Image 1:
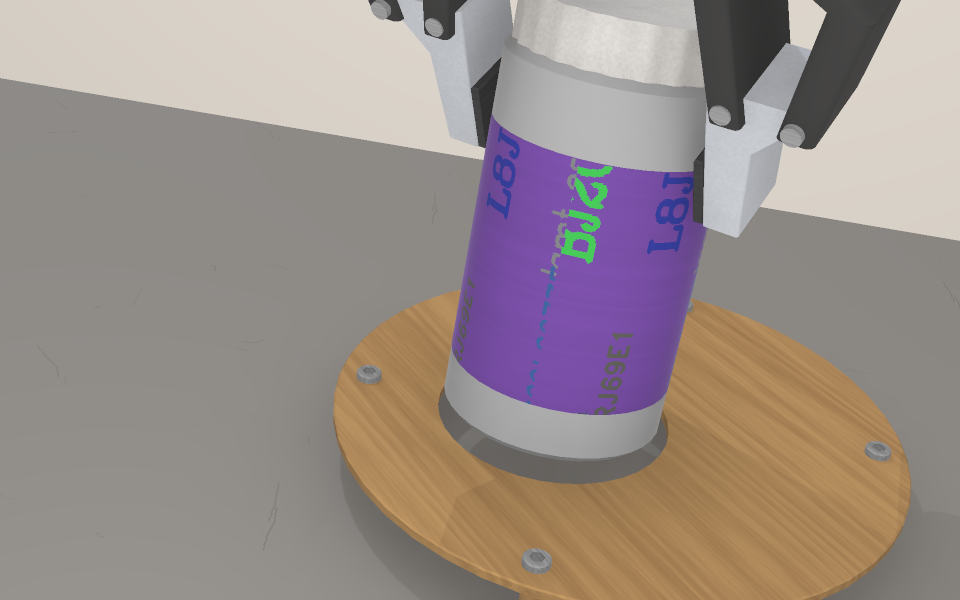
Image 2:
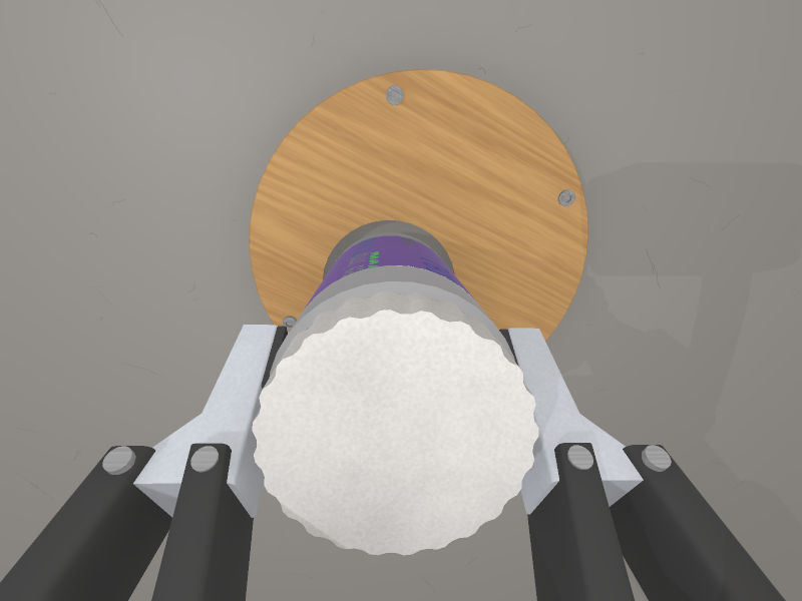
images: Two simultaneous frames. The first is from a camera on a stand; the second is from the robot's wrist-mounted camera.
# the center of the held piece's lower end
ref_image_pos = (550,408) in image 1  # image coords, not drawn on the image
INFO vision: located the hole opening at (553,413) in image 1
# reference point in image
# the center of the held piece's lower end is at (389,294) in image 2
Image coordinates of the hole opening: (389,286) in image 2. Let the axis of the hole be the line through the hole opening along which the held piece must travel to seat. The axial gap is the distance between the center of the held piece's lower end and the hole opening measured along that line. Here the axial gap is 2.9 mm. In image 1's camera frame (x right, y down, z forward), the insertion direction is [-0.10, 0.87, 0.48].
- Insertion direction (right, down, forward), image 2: [-0.04, -0.38, 0.92]
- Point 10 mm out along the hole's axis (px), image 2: (389,294)
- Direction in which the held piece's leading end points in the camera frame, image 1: [-0.16, 0.90, 0.39]
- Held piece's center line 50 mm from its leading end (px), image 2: (391,336)
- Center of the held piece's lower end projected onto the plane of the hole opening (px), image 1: (548,417)
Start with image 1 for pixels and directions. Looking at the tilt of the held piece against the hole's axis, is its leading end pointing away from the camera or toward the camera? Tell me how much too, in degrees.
Toward, 6 degrees
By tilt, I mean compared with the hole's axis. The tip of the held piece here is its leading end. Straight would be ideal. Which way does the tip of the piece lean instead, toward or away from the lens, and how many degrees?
Toward the lens, 6°
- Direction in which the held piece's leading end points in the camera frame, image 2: [-0.04, -0.28, 0.96]
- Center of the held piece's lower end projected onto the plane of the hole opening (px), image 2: (389,291)
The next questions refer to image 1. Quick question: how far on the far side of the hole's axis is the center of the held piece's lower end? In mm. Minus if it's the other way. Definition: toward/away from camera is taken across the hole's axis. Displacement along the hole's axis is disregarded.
-2.4
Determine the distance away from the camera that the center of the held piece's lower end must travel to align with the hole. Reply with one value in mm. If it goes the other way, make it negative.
2.4
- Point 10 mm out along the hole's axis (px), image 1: (558,380)
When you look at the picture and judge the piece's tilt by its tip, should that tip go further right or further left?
The tip should go further right.
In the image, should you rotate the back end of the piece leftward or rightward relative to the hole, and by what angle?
Leftward, 3°
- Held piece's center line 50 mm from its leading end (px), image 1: (589,223)
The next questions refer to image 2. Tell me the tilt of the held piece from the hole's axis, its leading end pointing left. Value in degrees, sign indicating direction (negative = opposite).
0
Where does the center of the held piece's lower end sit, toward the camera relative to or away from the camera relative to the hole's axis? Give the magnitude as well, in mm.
Away, 2.6 mm
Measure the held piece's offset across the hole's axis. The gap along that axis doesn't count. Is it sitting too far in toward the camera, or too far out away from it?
Too far out away from it
